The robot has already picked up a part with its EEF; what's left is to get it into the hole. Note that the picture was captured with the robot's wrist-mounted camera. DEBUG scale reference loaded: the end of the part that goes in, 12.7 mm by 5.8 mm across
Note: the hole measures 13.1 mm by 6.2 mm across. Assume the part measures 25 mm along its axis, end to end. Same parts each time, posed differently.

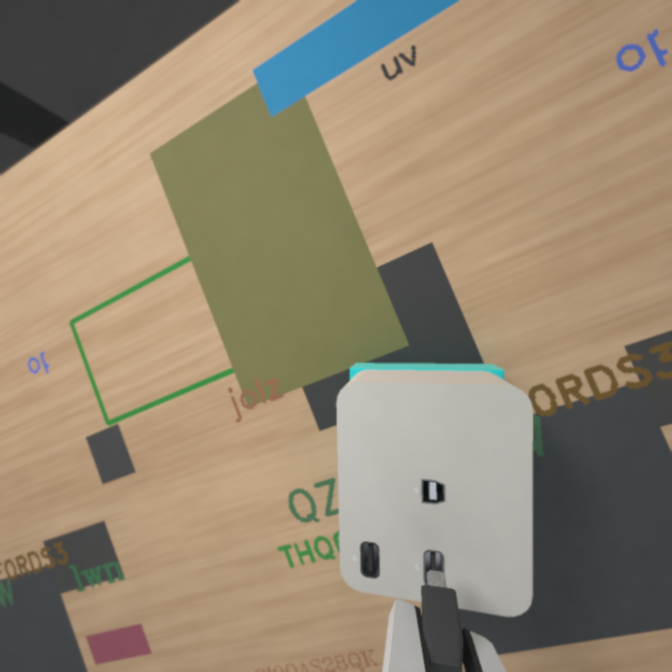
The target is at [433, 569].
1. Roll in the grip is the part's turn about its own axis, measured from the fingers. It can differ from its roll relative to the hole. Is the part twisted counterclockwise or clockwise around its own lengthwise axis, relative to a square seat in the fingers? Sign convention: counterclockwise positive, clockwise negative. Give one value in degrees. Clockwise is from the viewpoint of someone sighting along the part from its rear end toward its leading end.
23
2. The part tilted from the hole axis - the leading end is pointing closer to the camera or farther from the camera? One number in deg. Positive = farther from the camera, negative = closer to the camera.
-14
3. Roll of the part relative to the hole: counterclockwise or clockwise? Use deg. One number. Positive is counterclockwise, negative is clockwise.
2
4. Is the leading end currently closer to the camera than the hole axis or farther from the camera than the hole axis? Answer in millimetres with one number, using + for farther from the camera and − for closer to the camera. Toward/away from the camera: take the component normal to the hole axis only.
-4.9
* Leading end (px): [436, 585]

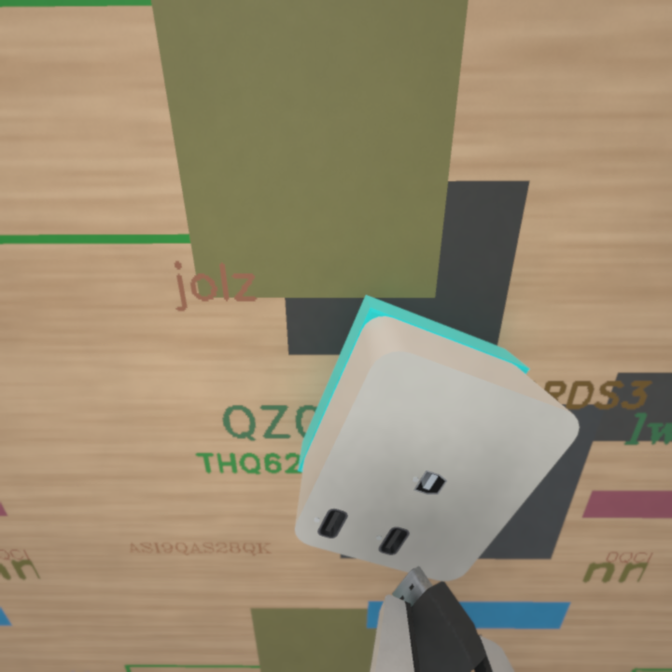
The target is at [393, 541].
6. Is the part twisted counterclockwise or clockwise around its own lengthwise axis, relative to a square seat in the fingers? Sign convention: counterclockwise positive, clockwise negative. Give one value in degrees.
-15
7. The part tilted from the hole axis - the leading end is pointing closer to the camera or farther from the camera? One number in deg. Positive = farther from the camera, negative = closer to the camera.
-19
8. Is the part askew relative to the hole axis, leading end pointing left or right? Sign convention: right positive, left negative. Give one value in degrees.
-27
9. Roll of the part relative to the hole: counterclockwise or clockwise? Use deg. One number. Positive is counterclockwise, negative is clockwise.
-9
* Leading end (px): [405, 579]

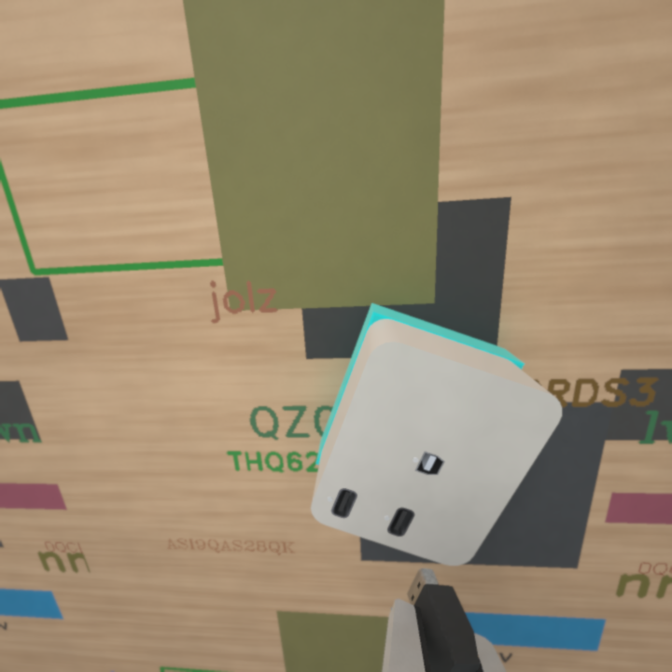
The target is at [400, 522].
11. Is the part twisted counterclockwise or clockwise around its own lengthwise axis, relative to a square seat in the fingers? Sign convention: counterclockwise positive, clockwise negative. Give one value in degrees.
1
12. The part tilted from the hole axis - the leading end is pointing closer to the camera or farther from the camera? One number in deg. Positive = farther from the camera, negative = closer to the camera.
-3
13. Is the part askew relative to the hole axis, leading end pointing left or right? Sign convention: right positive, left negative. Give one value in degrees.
-12
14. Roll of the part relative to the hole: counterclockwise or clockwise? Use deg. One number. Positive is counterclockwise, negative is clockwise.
1
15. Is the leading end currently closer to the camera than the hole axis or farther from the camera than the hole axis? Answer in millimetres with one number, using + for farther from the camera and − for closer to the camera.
2.2
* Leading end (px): [419, 582]

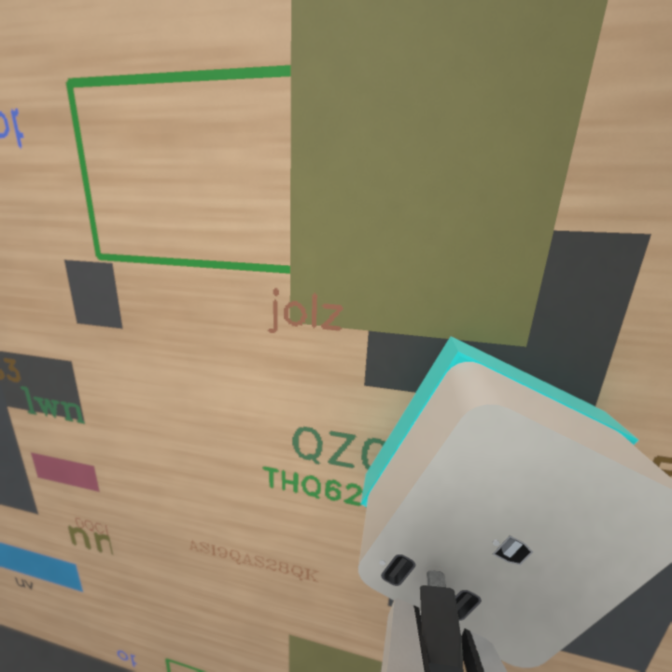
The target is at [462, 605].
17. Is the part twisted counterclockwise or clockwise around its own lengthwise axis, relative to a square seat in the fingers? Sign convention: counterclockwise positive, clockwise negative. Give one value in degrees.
27
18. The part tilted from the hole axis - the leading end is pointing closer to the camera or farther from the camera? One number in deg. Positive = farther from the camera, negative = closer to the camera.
0
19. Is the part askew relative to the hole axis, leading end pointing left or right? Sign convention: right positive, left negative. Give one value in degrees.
0
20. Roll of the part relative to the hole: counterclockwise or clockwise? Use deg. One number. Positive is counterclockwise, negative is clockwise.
33
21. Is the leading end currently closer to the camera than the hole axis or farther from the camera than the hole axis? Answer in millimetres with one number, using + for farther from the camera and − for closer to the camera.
-9.9
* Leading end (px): [436, 585]

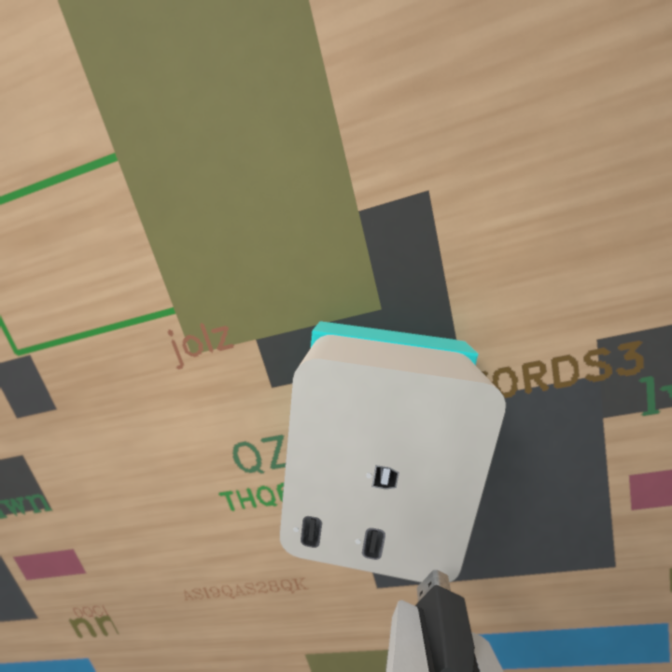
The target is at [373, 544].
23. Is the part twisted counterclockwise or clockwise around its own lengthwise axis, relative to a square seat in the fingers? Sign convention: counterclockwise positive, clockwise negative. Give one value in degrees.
-7
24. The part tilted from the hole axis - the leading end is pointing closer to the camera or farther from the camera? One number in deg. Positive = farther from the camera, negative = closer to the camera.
-6
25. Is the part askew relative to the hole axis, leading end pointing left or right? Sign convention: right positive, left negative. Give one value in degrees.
3
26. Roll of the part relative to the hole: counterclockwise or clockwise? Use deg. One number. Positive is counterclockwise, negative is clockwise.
-18
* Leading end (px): [432, 581]

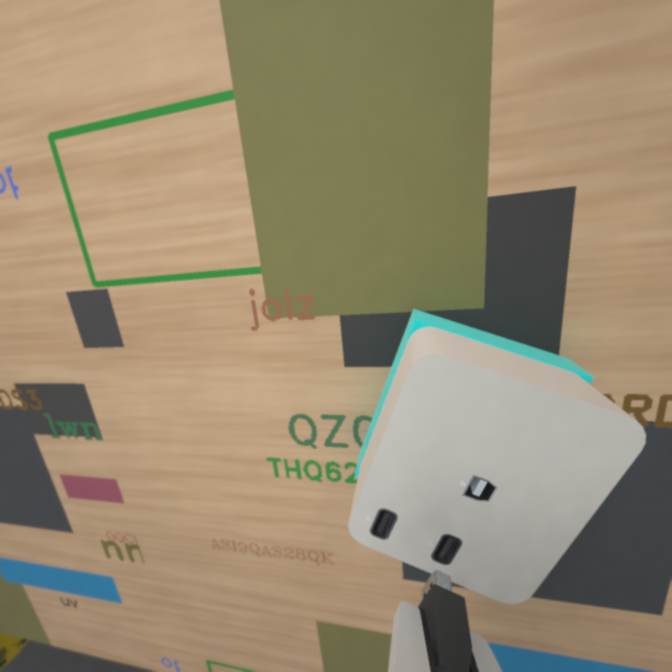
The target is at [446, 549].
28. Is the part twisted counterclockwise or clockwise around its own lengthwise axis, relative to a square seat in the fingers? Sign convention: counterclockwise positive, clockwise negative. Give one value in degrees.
0
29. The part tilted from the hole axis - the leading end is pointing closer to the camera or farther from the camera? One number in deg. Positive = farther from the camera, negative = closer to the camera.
-2
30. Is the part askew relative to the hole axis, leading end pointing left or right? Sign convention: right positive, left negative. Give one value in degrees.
1
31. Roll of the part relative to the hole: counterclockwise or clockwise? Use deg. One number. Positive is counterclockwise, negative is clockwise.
-2
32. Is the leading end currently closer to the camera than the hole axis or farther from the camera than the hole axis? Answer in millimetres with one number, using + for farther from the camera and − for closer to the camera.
0.5
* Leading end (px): [435, 583]
